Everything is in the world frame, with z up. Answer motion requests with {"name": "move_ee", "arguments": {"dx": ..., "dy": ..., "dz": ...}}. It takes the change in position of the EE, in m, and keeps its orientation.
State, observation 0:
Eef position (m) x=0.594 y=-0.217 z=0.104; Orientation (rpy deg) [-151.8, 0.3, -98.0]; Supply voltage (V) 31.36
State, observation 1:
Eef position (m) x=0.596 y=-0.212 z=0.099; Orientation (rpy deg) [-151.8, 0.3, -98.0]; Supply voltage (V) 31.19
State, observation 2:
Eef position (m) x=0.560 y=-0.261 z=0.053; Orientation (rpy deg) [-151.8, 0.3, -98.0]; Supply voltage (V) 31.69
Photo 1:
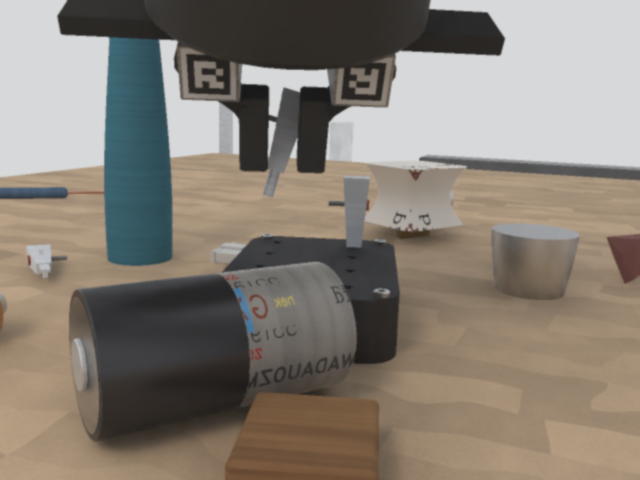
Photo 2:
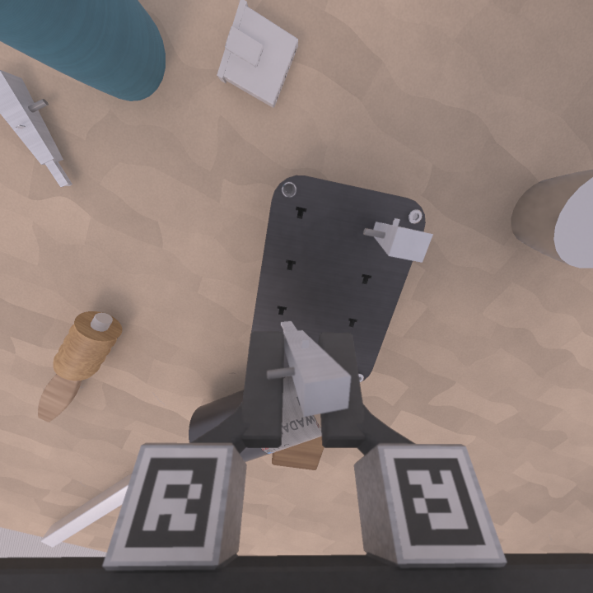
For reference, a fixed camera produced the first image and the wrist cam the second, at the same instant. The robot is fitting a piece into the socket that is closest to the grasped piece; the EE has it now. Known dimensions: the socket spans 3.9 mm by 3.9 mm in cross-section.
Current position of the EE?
x=0.560 y=-0.261 z=0.053
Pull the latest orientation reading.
[-151.8, 0.3, -98.0]
